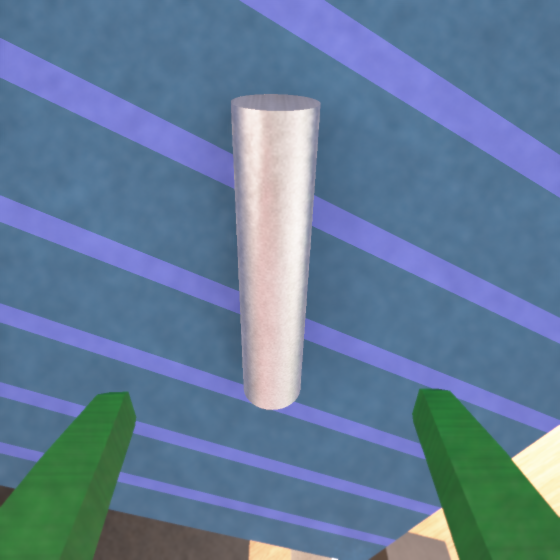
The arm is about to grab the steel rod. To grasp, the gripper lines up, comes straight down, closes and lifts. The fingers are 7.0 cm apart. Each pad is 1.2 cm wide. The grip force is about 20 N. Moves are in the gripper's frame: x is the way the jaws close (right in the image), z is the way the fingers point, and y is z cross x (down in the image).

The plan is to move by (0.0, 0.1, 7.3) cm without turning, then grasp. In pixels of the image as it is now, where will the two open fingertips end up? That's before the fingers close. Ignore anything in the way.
(185, 257) and (360, 256)

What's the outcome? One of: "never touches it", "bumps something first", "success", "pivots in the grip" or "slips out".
success
